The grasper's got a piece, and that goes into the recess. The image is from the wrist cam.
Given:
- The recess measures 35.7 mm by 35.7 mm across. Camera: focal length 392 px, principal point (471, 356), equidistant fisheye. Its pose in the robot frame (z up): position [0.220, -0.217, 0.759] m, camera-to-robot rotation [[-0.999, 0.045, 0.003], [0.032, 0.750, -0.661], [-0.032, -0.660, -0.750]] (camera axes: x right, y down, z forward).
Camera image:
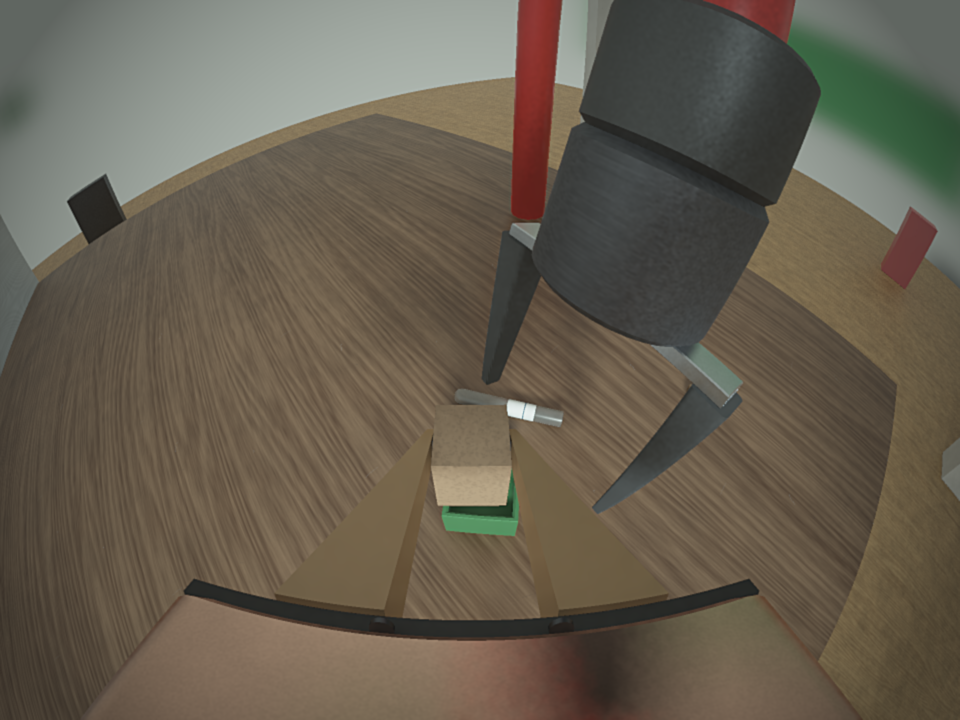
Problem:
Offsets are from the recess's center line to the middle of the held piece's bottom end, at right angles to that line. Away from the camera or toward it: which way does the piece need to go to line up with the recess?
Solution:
away

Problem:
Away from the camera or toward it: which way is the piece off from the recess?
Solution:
toward

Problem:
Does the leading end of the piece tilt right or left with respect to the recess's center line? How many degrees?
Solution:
Left, 2 degrees

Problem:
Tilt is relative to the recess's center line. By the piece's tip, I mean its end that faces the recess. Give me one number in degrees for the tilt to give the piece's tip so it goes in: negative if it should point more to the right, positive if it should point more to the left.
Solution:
-2°

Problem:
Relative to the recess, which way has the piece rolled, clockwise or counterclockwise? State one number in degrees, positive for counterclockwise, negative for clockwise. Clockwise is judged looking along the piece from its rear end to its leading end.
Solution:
6

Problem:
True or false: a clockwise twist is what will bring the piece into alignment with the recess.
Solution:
True

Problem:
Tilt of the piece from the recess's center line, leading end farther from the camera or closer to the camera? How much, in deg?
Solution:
Closer, 6 degrees

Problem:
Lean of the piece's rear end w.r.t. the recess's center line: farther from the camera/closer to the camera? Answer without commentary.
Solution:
Farther

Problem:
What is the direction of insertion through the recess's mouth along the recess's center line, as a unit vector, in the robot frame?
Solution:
[0.00, 0.00, -1.00]

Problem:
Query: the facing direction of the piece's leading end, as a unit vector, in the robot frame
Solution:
[0.03, 0.10, -0.99]

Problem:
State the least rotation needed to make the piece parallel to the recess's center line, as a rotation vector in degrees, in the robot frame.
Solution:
[-6, 2, 0]

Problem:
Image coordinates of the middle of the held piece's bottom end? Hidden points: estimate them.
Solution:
(471, 476)

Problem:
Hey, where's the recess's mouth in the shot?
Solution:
(483, 484)

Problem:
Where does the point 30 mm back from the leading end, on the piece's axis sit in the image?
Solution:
(471, 444)

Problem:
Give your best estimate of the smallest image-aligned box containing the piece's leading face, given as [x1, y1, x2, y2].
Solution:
[437, 449, 505, 505]

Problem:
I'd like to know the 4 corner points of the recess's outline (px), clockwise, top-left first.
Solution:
(455, 455), (515, 459), (512, 516), (448, 511)

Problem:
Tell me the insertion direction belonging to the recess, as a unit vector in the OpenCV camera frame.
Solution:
[0.03, 0.66, 0.75]

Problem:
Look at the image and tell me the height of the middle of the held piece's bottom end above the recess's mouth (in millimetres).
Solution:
22.2 mm

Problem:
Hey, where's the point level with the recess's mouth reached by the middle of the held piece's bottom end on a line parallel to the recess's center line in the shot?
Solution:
(473, 492)
